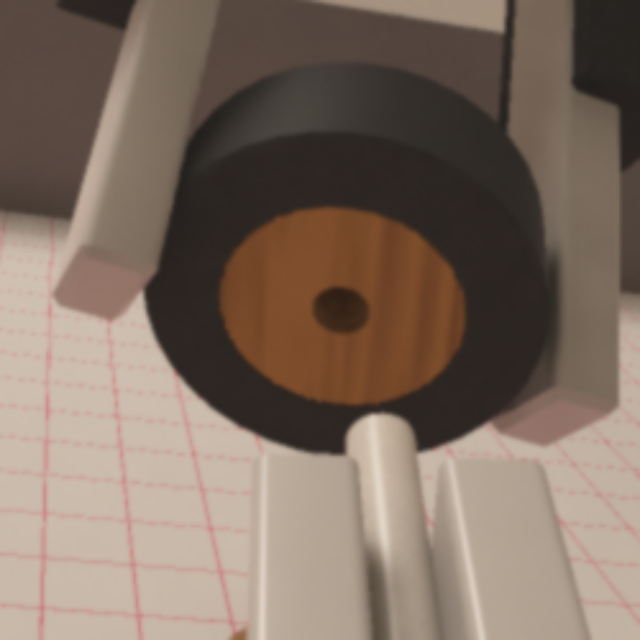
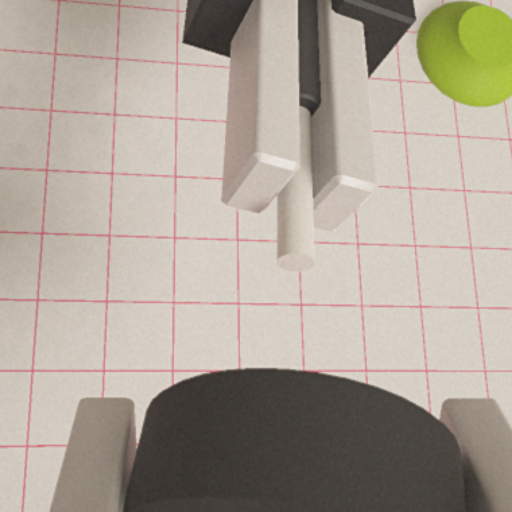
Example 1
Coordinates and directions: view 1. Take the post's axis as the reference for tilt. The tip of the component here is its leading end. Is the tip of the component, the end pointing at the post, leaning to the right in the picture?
No
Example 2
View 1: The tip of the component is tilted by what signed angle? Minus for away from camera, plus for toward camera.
-4°
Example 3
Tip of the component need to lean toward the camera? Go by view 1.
Yes
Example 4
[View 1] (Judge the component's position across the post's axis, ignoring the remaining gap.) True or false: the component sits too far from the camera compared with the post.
True
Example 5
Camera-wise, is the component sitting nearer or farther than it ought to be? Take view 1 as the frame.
farther
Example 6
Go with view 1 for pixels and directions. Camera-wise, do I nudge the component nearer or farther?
nearer
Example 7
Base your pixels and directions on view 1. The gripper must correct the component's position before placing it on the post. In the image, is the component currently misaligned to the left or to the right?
To the left
